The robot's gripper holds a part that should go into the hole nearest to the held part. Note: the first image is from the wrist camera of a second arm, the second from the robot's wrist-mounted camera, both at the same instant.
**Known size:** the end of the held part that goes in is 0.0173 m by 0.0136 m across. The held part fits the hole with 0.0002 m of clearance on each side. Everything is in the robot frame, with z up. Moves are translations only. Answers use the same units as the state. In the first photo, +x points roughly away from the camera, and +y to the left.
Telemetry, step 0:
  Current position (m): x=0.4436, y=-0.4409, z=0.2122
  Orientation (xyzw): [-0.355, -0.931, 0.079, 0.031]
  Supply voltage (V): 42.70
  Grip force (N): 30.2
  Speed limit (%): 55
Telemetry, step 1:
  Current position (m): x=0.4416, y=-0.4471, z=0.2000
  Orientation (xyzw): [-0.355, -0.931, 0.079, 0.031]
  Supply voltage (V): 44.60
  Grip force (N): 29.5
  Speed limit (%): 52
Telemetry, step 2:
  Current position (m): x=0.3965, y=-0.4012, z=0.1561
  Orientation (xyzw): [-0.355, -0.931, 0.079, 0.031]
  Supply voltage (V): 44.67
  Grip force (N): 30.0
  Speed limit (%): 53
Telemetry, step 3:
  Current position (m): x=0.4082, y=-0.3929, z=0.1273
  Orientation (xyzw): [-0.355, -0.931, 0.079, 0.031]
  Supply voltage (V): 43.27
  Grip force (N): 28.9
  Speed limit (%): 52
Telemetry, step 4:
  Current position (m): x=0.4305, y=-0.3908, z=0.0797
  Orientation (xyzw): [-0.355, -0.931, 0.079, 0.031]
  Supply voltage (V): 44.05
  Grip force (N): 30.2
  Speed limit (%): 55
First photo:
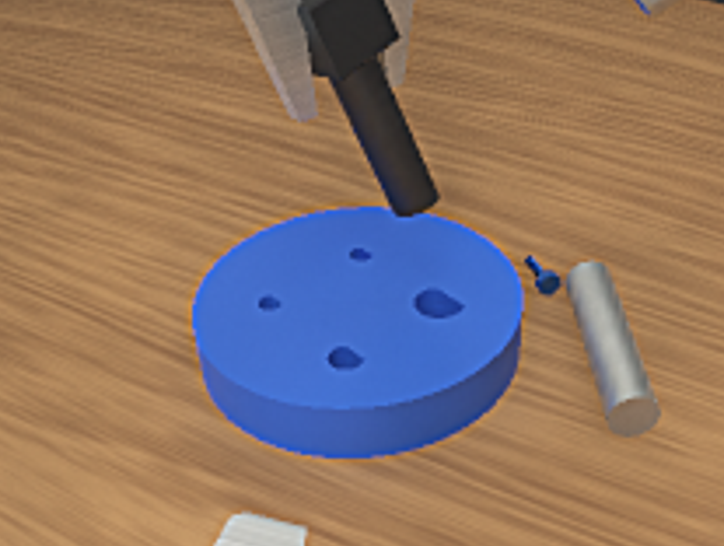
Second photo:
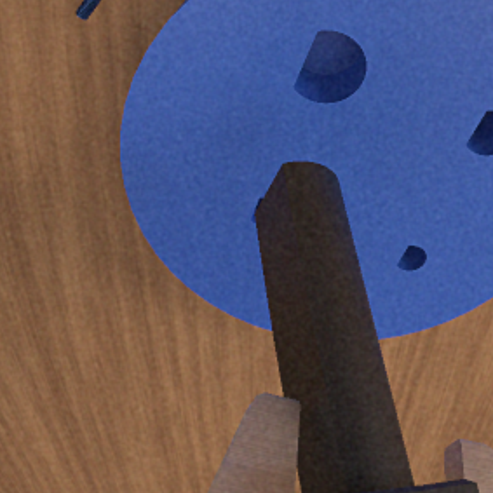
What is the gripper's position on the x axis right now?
0.4305 m
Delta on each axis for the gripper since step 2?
x=0.0340, y=0.0104, z=-0.0764
